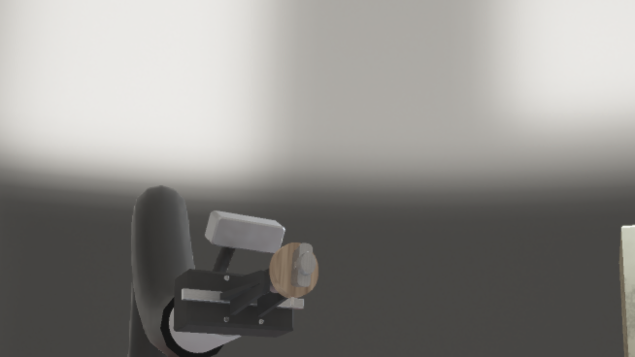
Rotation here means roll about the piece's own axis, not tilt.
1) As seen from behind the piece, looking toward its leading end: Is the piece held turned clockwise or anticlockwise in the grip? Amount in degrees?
5.2 degrees anticlockwise

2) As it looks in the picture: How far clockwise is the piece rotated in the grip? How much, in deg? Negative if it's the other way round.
5.2

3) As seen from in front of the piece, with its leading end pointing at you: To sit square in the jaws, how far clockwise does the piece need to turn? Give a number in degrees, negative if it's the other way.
-5.2

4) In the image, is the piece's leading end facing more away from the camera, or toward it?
toward
